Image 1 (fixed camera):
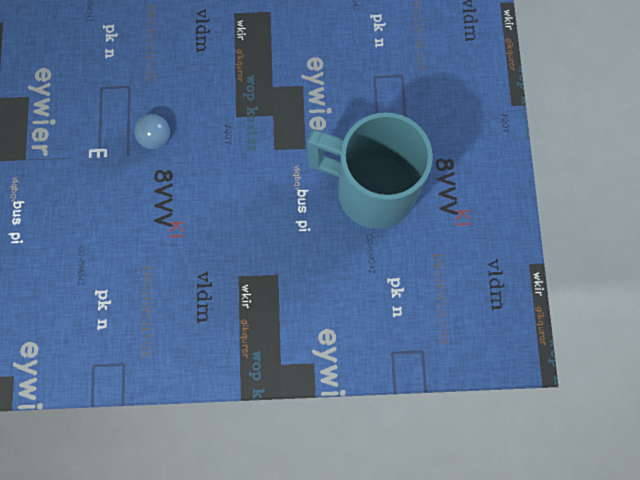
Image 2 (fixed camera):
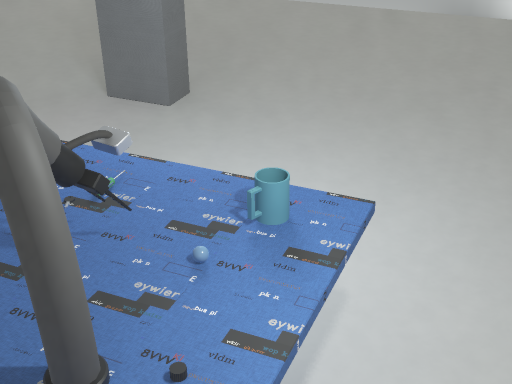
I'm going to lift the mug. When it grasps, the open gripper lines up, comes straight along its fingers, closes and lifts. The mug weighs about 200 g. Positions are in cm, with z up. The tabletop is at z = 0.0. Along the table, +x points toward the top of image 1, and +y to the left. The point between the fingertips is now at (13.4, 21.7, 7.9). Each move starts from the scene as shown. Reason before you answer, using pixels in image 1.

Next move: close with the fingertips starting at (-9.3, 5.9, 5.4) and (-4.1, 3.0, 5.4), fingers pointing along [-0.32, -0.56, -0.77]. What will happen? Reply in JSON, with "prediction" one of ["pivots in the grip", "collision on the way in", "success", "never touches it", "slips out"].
Open fingertips: (323, 179) and (358, 118)
Their height above the table: 5.4 cm
Way in: clear.
The fingers overlap it by 3.5 cm from their tips.
Width at the pads: 1.1 cm
Once gripped, the pads press on it head-on.
Weight: about 200 g
Center of mass: (373, 174)
The pads can hold that.
Answer: {"prediction": "success"}

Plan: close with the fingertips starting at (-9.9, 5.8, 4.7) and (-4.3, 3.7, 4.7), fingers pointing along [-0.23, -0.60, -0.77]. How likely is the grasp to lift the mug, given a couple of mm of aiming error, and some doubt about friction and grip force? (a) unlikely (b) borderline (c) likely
Open fingertips: (324, 189) and (350, 125)
Their height above the table: 4.7 cm
Way in: clear.
The fingers overlap it by 3.8 cm from their tips.
Width at the pads: 1.1 cm
Once gripped, the pads press on it head-on.
Weight: about 200 g
Center of mass: (373, 174)
The pads can hold that.
Answer: c

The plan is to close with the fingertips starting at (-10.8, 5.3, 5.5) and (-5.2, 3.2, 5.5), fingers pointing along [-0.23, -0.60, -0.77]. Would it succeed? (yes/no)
Open fingertips: (330, 197) and (356, 131)
Their height above the table: 5.5 cm
Way in: clear.
The fingers overlap it by 3.6 cm from their tips.
Width at the pads: 2.0 cm
Once gripped, the pads press on it head-on.
Weight: about 200 g
Center of mass: (373, 174)
The pads can hold that.
Answer: yes

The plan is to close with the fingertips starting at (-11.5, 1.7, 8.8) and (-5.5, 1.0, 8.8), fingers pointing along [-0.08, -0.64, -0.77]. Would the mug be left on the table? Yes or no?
Open fingertips: (379, 194) and (386, 119)
Their height above the table: 8.8 cm
Way in: a finger hits the mug at (371, 193).
Answer: Yes

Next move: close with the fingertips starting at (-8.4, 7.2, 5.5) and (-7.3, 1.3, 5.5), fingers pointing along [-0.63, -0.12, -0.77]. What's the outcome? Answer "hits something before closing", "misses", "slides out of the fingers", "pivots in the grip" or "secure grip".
Open fingertips: (307, 168) and (379, 155)
Their height above the table: 5.5 cm
Way in: a finger hits the mug at (378, 119).
Answer: hits something before closing

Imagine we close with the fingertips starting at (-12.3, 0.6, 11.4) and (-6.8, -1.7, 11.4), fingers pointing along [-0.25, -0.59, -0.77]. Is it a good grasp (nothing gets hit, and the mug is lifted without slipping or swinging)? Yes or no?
Open fingertips: (397, 195) and (428, 122)
Their height above the table: 11.4 cm
Way in: clear.
Between the pads: nothing. They close 3.1 cm to the side of it.
Answer: No
